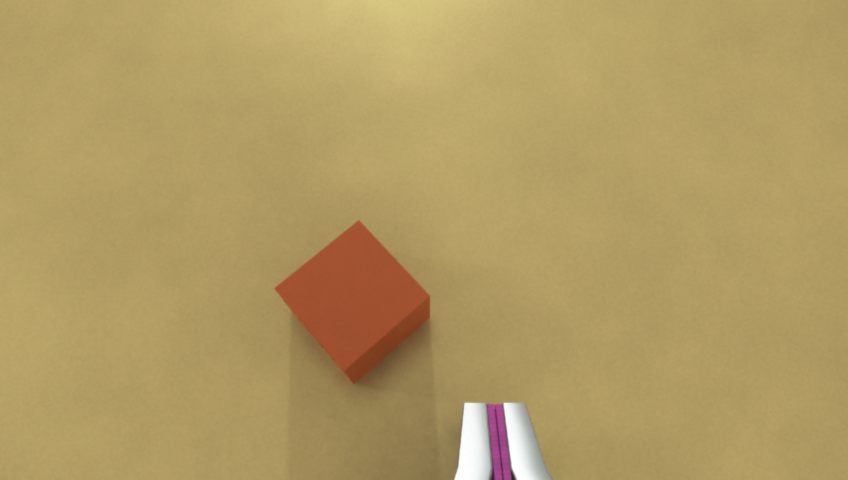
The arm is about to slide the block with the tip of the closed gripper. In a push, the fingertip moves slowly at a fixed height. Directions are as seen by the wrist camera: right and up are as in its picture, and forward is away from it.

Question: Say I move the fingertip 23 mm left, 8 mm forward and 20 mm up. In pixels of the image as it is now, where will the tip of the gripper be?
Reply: [385, 331]

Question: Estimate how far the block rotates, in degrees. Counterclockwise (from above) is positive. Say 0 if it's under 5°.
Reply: 0

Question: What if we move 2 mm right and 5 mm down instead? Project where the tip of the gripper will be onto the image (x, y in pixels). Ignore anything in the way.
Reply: [502, 452]

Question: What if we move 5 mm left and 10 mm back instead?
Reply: [470, 448]
